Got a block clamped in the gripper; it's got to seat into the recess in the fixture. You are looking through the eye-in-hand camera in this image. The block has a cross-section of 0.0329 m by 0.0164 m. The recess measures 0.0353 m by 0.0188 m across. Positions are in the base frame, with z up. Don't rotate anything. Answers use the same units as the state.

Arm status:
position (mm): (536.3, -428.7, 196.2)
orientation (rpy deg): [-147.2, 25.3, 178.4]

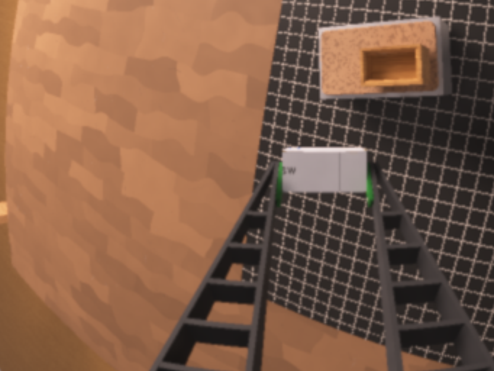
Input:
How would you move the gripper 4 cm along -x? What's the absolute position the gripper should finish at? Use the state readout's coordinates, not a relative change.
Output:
(496.3, -428.7, 196.2)
